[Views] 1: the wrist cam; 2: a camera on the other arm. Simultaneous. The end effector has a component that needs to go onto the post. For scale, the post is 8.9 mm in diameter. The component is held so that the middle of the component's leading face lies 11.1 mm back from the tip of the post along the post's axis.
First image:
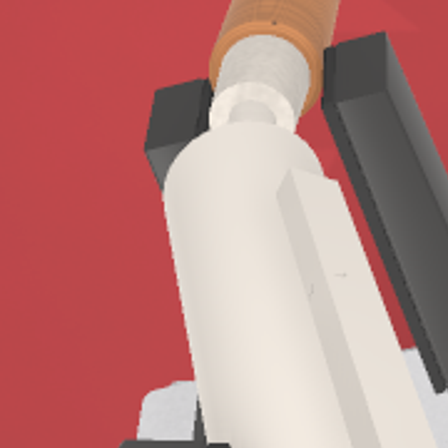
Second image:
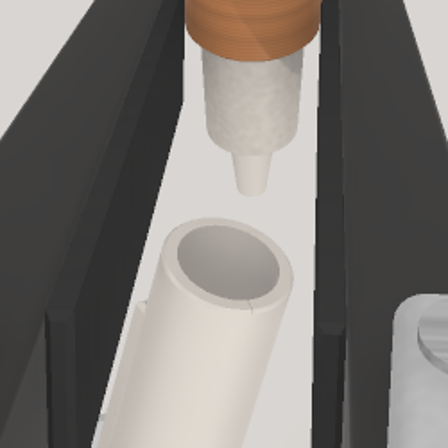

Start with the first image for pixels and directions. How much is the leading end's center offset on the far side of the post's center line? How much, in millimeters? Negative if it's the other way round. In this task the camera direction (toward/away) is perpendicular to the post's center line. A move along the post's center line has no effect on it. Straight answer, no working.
-2.8
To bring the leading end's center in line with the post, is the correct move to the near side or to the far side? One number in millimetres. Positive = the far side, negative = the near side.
2.8
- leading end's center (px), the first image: (243, 190)
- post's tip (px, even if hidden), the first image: (242, 155)
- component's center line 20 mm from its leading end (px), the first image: (283, 335)
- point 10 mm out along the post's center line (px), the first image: (226, 209)
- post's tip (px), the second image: (251, 186)
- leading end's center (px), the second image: (228, 261)
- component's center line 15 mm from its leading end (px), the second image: (192, 384)
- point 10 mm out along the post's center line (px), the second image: (251, 269)
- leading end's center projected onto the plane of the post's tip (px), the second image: (228, 170)
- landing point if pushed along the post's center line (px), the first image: (260, 131)
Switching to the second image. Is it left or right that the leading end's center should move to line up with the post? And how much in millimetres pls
2.1 mm right
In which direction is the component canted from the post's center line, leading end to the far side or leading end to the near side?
far side
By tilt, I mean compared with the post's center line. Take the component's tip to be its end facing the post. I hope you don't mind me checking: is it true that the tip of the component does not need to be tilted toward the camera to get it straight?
No
